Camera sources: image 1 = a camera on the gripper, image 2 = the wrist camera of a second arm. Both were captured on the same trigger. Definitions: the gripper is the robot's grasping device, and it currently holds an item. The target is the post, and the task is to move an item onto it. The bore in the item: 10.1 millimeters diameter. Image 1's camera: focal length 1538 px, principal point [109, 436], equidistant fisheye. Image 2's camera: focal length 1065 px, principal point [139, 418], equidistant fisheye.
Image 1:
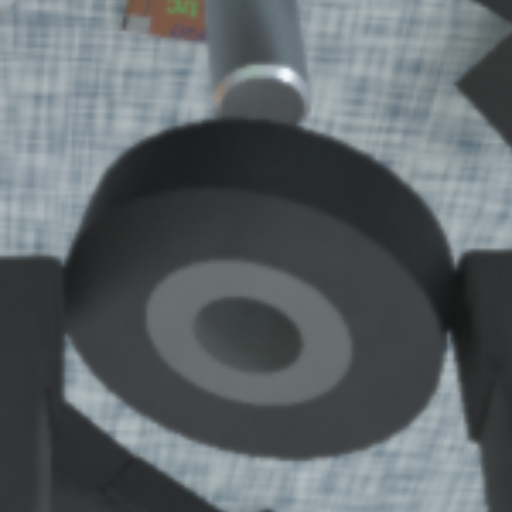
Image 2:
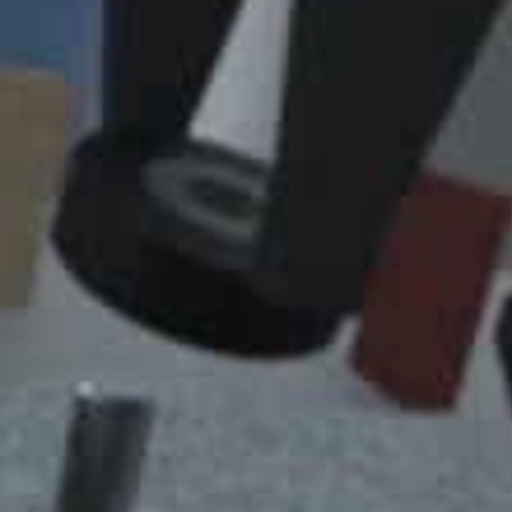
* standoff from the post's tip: 14.0 mm

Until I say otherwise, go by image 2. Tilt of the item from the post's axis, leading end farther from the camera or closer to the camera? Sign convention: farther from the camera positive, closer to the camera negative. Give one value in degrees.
13.2

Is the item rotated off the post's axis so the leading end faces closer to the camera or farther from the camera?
farther
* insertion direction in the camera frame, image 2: [-0.20, 0.91, 0.36]
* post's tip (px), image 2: [119, 384]
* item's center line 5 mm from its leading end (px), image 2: [210, 236]
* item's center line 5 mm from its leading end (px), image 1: [259, 297]

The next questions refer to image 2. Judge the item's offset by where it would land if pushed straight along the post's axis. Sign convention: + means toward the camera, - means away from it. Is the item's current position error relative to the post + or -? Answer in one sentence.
The error is -.

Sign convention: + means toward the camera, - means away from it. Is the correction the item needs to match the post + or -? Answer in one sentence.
The correction is +.
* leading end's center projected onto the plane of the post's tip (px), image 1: [260, 159]
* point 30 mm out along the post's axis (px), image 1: [285, 339]
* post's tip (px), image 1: [262, 109]

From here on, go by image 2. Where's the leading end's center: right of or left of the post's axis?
right

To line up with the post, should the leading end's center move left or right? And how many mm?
left, 5.8 mm
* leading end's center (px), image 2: [195, 273]
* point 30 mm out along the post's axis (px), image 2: [174, 128]
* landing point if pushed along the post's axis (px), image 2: [170, 387]
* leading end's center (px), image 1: [270, 259]

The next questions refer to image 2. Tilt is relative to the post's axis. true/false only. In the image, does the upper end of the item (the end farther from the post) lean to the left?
false

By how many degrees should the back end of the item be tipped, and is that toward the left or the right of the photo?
7.7°, toward the left.
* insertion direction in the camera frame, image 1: [0.00, -0.78, 0.62]
